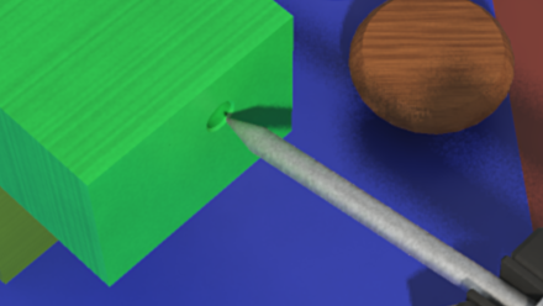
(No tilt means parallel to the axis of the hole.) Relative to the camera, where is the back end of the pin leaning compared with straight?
Toward the camera
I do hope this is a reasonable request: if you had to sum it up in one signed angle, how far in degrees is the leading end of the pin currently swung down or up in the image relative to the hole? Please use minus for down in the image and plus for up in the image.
-6.6°
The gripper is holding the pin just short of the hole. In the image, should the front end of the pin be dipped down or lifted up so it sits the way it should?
up
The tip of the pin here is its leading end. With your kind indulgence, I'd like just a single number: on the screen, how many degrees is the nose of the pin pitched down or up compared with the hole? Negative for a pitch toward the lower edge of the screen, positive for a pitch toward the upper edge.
-6.6°
